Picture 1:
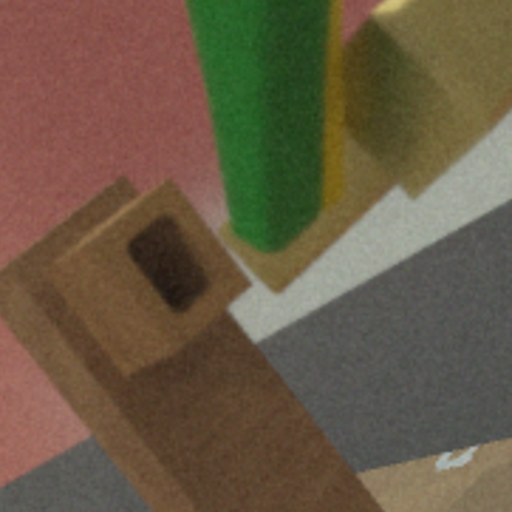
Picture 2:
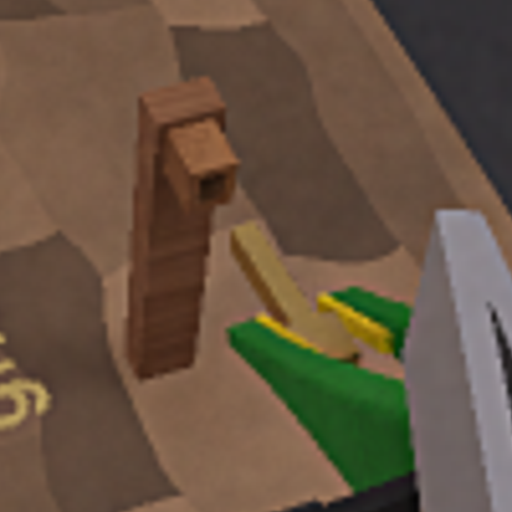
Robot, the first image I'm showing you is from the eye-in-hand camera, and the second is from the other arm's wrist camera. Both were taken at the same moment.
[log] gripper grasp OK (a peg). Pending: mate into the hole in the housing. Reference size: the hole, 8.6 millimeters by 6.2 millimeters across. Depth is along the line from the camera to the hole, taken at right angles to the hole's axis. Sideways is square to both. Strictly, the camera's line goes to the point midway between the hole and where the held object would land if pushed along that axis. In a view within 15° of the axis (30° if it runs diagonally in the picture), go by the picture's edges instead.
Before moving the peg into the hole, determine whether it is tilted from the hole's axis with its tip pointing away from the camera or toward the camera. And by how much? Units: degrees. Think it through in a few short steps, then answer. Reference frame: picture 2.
If it were straight, the peg would be seen about 57° from end-on
It's seen about 49° from end-on
Its rear end leans 57 - 49 = 8° toward the camera, so its tip points away from the camera
So: away, 8°
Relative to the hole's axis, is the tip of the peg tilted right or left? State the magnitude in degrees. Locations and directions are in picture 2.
left, 4°
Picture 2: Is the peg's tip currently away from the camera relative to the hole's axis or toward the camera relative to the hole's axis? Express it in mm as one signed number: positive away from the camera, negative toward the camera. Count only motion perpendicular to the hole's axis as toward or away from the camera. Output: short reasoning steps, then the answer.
Picture 2: tip at (243, 237), hole at (212, 188)
Picture 1: tip at (264, 246), hole at (173, 263)
Let g be the gap along the axis, d the offset away from picture 2's camera, and s the offset to the right in picture 2
s ≈ 1.0 mm
In picture 2 it looks 12.3 mm out along the axis: 0.82 g + 0.58 d = 12.3
In picture 1 it looks 2.7 mm across the axis (down is positive): 0.85 d - 0.53 s = 2.7
Solving: g = 12.3 mm, d = 3.8 mm
So: +3.8
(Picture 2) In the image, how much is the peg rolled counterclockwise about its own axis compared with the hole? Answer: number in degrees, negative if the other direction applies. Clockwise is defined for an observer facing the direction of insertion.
+2
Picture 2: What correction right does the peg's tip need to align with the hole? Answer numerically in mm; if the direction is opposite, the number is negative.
-1.0
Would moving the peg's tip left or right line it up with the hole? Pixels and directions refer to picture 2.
left
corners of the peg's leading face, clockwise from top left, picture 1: (213, 232), (254, 195), (315, 260), (275, 299)
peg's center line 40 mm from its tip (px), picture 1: (455, 51)
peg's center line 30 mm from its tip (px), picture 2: (304, 333)
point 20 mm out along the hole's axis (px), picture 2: (248, 258)
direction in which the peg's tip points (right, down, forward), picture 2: [-0.35, -0.69, 0.64]
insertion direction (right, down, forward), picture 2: [-0.34, -0.78, 0.52]
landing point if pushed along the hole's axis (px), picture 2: (220, 195)
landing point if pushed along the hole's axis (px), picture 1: (209, 275)
